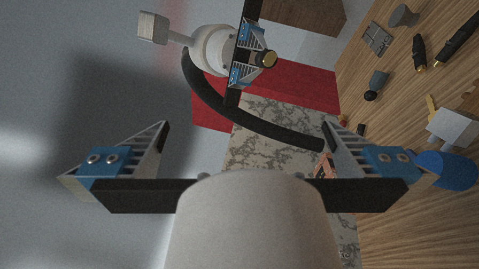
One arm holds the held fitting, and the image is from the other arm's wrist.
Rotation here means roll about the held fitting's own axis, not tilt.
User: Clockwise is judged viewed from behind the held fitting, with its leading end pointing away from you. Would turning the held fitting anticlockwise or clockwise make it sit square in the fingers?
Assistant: clockwise

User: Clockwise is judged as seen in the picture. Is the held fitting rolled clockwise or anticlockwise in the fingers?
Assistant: clockwise

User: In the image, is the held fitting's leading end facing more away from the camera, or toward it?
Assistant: toward
